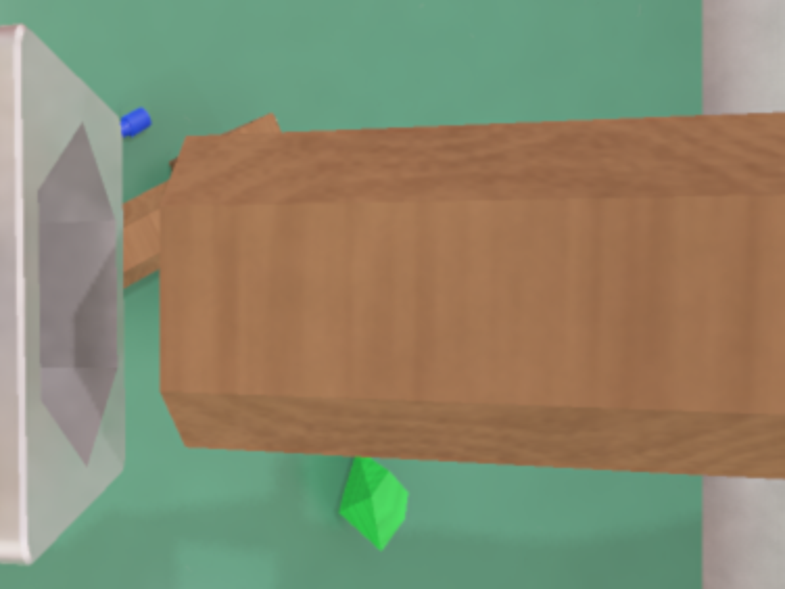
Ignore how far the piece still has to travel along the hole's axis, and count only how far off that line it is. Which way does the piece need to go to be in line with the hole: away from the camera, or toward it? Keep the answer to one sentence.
It needs to go toward the camera.

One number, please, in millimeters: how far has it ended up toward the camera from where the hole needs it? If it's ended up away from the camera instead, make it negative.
-8 mm

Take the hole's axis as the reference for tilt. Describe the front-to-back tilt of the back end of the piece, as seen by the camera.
Leaning toward the camera
